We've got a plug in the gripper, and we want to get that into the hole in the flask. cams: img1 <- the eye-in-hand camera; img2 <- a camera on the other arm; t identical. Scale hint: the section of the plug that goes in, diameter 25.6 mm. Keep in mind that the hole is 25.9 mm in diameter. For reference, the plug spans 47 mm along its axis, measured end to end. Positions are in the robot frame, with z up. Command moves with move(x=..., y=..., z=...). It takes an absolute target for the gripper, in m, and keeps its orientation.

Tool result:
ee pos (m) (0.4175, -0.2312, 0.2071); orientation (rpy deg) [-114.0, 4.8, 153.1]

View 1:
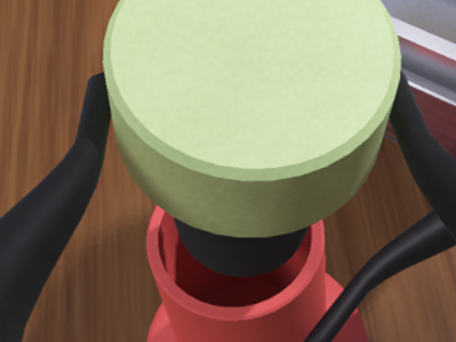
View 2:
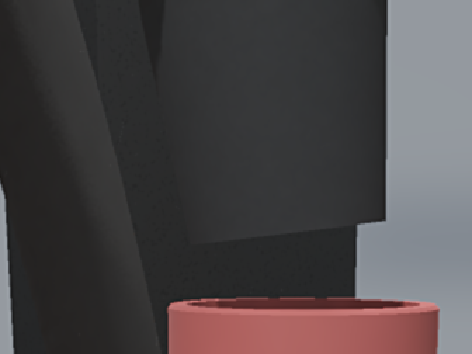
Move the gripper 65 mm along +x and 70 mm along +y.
move(x=0.4825, y=-0.1612, z=0.2071)
